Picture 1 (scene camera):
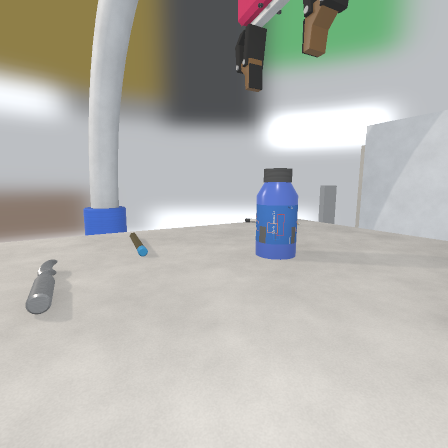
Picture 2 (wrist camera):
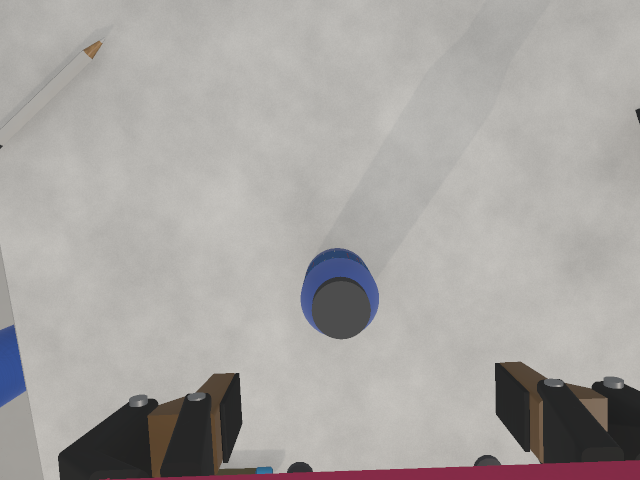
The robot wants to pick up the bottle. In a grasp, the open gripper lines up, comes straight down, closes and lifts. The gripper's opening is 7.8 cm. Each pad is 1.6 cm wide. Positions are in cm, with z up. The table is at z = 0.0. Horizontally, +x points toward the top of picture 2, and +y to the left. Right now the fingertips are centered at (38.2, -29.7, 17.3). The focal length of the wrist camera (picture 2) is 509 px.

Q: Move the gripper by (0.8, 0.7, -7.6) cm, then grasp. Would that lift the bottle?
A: No.

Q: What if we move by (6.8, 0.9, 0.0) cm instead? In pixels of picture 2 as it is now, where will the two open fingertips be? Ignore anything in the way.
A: (209, 176) and (472, 164)

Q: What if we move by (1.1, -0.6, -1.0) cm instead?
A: (264, 353) and (505, 343)
